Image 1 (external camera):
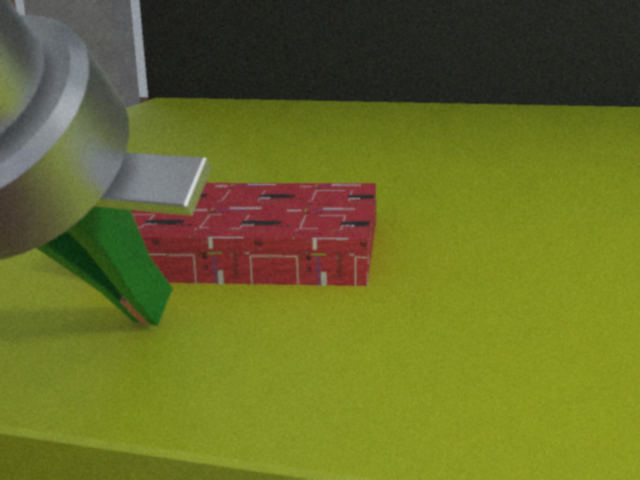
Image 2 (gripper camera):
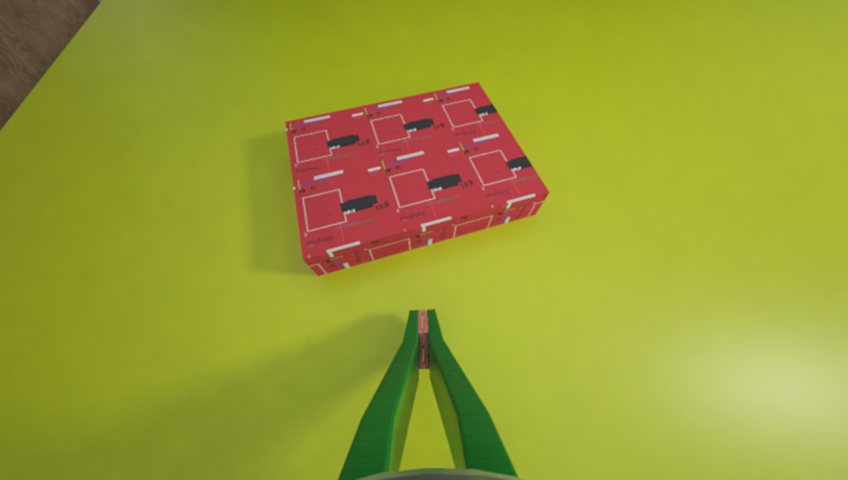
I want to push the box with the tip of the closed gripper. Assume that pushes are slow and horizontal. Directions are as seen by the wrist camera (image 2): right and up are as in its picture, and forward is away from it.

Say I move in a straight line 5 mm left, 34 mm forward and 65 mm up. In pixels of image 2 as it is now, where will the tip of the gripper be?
[414, 207]

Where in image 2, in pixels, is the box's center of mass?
[408, 167]

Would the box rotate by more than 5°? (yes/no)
no

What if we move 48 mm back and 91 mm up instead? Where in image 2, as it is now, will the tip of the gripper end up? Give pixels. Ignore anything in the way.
[422, 103]
